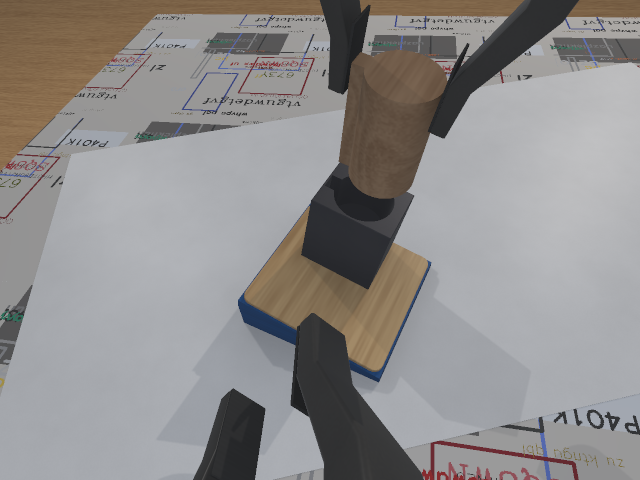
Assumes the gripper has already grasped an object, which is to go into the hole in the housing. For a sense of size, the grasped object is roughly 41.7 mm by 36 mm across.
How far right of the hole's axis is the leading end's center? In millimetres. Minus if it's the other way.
4.6
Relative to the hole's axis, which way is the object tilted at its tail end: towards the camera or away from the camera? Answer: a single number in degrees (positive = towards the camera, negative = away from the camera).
4.4
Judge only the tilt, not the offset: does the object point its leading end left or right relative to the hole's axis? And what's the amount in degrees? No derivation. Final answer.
Right, 3.5°
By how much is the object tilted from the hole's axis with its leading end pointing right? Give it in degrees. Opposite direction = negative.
3.5
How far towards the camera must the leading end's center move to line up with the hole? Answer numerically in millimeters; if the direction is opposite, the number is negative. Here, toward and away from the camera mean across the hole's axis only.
-5.4
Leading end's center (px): (381, 172)
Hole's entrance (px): (364, 197)
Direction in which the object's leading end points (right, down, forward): [-0.06, 0.55, 0.84]
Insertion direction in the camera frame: [-0.14, 0.59, 0.80]
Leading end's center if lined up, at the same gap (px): (375, 163)
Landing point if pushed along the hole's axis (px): (369, 206)
